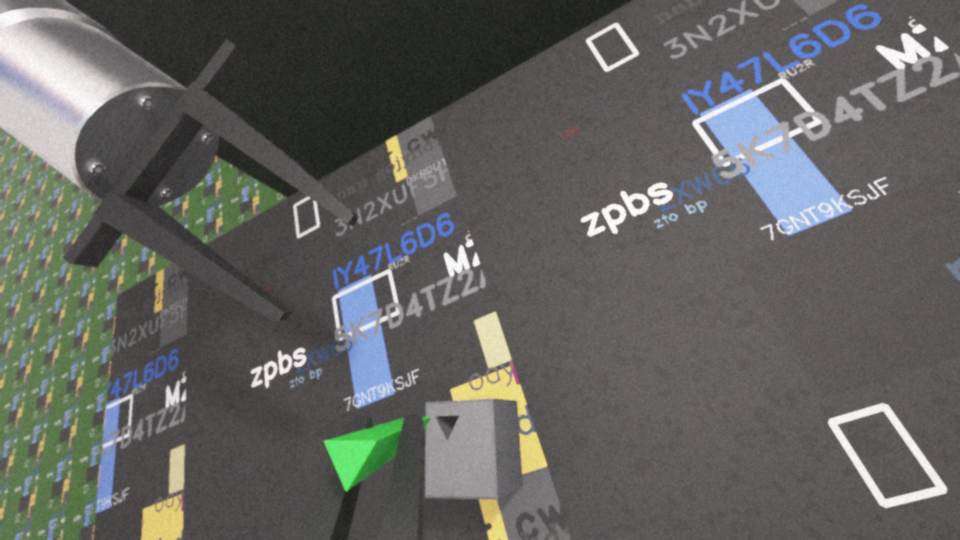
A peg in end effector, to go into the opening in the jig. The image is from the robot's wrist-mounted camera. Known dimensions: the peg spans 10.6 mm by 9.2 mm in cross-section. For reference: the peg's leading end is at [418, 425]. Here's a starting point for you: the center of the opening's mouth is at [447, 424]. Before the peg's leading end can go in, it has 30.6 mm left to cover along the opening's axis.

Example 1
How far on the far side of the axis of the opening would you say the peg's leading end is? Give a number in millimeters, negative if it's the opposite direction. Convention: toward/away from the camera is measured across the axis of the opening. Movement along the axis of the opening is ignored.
-1.7
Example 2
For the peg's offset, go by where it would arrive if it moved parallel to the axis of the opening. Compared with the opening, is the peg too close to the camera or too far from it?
Too close
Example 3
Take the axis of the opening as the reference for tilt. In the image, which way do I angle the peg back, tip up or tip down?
Tip down
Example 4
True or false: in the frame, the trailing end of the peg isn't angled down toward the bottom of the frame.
False
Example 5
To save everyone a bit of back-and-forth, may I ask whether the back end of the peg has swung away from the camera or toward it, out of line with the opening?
Toward
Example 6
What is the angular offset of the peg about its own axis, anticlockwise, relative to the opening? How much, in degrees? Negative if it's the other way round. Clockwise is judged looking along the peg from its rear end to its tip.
-3
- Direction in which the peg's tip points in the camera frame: [0.01, 0.29, 0.96]
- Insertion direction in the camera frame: [0.37, 0.31, 0.88]
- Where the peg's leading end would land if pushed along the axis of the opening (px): [450, 423]
